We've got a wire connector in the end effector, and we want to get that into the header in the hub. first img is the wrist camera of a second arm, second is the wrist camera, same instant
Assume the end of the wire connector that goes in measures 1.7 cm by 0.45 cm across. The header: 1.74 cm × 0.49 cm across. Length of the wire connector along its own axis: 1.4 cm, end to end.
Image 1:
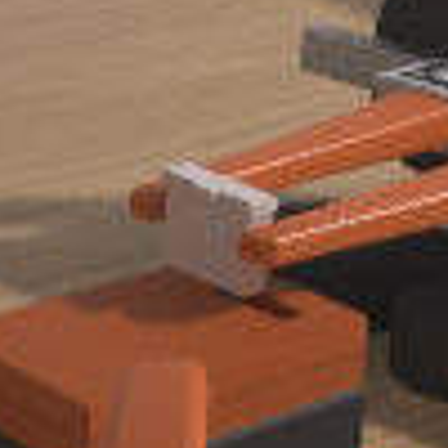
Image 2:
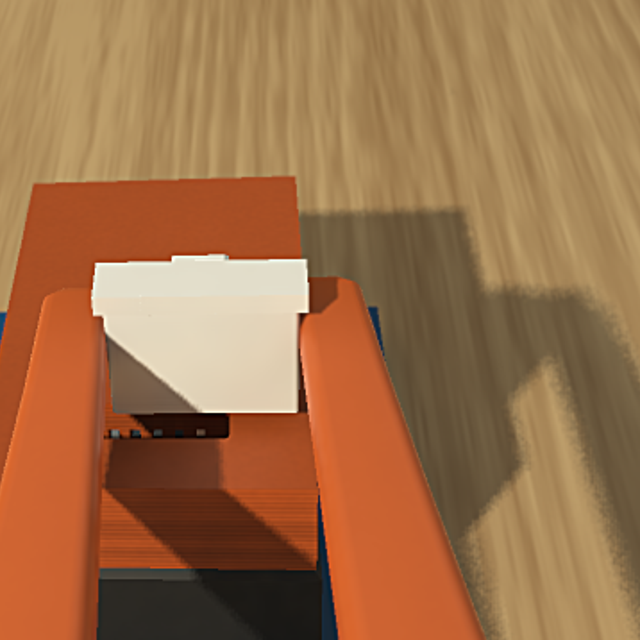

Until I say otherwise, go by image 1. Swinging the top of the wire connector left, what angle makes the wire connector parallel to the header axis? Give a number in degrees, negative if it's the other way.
+0.7

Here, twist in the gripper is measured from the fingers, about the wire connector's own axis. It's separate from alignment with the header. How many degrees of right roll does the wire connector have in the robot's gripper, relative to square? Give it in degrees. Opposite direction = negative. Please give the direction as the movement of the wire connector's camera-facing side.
-2.7

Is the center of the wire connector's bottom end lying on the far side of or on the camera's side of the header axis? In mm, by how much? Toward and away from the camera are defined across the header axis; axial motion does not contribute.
far side, 4 mm

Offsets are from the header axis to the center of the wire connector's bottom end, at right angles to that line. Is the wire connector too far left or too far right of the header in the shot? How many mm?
Left, 6 mm

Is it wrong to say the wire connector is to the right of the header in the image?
Yes

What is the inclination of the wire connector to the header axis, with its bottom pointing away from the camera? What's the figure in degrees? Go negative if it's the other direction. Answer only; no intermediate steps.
-0.7

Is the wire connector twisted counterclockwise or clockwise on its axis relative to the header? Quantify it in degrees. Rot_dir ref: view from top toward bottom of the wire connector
clockwise, 0.1°
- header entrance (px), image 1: (251, 298)
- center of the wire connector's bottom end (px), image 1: (212, 277)
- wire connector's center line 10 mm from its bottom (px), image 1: (217, 211)
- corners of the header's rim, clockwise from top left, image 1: (196, 283), (221, 276), (307, 313), (282, 321)
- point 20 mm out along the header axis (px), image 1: (259, 163)
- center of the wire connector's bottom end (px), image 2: (205, 398)
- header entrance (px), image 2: (135, 421)
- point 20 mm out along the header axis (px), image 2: (120, 247)
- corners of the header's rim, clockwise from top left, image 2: (46, 403), (229, 402), (229, 439), (40, 439)
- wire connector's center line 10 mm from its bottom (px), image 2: (201, 315)
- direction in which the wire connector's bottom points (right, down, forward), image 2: [0.11, 0.80, 0.59]
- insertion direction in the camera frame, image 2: [0.11, 0.81, 0.58]
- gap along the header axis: 1 mm
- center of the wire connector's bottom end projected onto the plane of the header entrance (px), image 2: (205, 410)
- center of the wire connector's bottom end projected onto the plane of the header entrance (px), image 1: (212, 286)

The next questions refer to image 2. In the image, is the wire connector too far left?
No

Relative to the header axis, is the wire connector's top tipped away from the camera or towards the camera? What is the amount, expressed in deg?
towards, 0.9°
